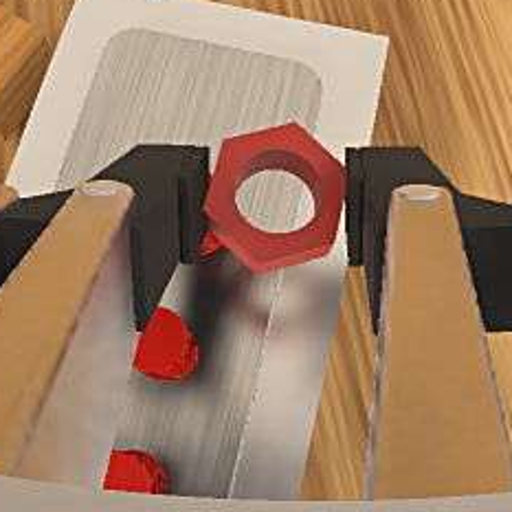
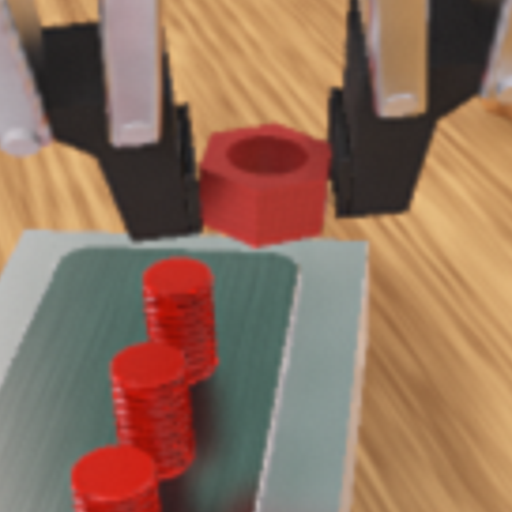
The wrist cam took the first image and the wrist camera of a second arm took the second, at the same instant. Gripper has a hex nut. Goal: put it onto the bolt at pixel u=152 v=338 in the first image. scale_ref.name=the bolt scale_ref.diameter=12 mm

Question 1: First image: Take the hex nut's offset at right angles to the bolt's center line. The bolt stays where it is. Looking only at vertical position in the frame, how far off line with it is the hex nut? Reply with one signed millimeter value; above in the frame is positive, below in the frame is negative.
+19.8 mm
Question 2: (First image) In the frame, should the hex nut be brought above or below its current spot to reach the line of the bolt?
Below
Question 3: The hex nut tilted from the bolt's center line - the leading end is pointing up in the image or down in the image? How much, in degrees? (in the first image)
up, 2°
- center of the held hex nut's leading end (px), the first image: (274, 208)
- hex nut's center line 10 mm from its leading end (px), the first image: (277, 191)
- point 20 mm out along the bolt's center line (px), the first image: (132, 319)
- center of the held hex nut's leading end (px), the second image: (264, 212)
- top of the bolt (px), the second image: (148, 362)
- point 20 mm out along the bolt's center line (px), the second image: (137, 247)
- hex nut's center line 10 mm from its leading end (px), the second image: (267, 156)
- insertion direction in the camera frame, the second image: [0.03, 0.82, 0.57]
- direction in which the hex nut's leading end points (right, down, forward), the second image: [-0.03, 0.80, 0.60]
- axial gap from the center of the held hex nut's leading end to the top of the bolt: 13.4 mm
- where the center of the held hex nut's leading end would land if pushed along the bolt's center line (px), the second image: (267, 285)
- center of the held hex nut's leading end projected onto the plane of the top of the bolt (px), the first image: (274, 230)
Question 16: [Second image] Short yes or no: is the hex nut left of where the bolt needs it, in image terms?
No
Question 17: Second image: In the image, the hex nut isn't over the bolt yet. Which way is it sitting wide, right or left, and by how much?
Right, 19.3 mm
